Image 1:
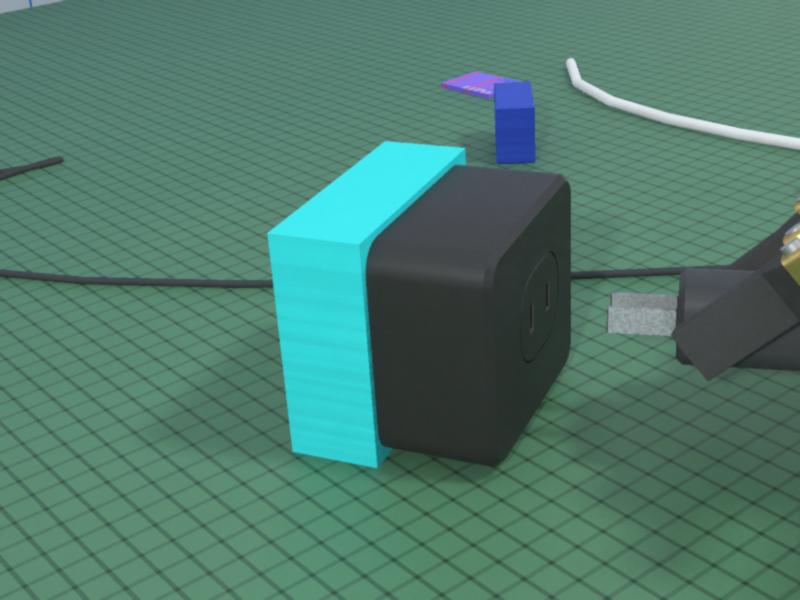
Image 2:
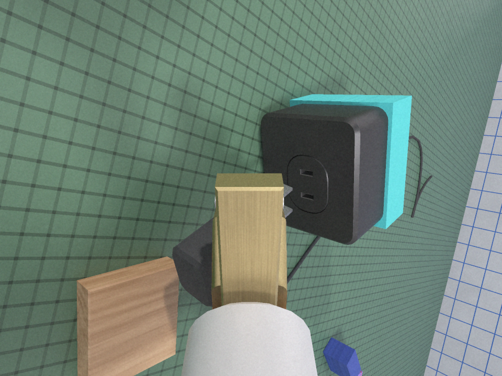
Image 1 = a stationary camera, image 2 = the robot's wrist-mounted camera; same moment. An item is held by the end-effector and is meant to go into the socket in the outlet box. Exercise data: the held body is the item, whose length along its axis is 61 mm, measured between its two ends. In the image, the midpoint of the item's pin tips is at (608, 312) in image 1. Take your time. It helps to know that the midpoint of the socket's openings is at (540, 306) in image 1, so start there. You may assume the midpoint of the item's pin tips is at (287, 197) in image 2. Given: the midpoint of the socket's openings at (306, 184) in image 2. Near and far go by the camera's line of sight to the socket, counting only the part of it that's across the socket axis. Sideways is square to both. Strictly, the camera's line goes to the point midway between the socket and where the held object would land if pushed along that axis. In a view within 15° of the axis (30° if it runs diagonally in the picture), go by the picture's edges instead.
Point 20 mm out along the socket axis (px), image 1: (617, 317)
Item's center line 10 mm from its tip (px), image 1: (650, 314)
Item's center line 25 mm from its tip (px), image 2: (253, 226)
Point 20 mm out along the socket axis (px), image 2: (282, 198)
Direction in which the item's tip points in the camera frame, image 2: [0.65, -0.49, 0.58]
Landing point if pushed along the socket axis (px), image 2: (308, 185)
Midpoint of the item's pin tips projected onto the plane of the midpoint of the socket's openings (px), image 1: (540, 302)
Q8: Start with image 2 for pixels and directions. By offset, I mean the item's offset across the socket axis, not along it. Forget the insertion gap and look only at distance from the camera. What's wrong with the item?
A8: Too close to the camera.
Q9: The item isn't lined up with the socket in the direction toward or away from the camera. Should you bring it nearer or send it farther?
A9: Farther
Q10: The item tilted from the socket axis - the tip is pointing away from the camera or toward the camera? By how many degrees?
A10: Toward, 6°
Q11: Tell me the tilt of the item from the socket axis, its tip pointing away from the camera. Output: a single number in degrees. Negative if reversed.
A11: -6
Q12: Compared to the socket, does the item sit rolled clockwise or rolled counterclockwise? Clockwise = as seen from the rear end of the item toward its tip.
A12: Clockwise
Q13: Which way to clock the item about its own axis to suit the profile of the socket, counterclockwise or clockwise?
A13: Counterclockwise
